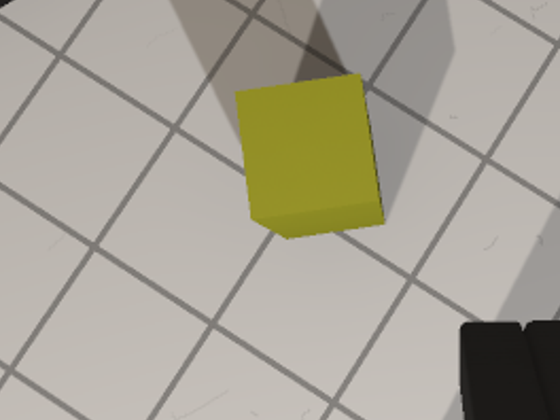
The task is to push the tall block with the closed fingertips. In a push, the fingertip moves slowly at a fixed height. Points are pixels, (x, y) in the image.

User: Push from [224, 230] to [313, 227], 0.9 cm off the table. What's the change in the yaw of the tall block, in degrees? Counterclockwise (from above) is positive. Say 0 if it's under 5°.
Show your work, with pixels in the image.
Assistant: In the image, it goes mostly right.
The center of mass is at [319, 166]. Projected to the push's height, it's at [326, 178].
The push's line passes below the center of mass.
Pushing right, below the center of mass, turns it counterclockwise.
Answer: 37
